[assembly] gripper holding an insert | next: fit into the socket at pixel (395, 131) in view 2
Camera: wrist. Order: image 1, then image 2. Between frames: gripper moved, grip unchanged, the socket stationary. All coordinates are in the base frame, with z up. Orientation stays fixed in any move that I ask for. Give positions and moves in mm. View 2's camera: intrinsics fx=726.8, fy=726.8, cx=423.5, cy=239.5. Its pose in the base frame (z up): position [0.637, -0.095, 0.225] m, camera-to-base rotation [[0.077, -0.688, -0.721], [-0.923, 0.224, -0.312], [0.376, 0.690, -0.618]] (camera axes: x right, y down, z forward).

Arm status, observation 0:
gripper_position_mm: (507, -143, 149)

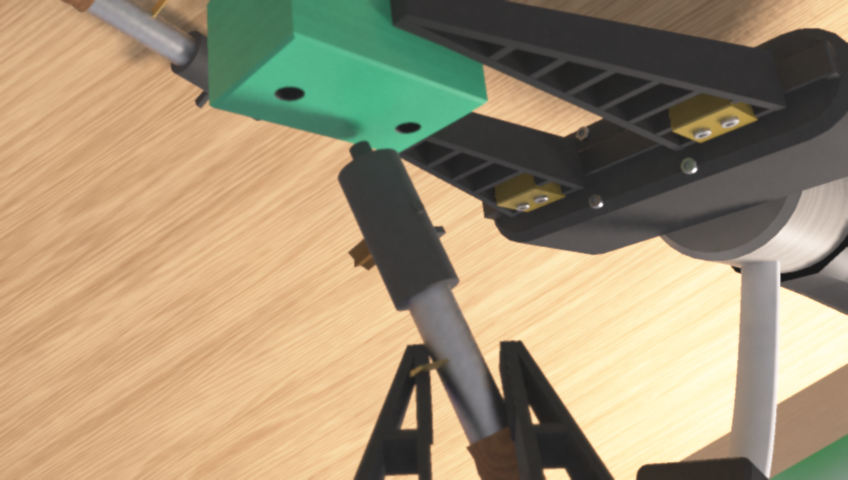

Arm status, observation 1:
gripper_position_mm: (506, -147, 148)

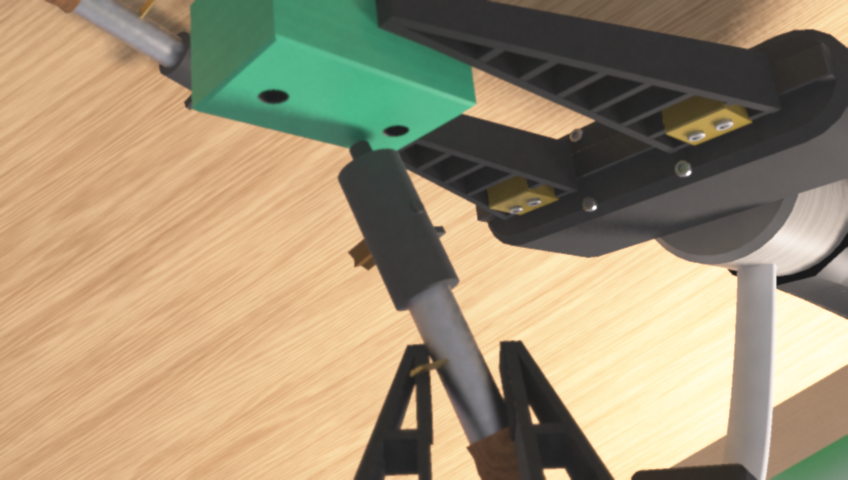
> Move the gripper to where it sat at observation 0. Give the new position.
(507, -143, 149)

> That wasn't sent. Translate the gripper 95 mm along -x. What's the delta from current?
(-95, 0, 0)

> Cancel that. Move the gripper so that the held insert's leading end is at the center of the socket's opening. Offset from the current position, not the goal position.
(5, -8, 4)
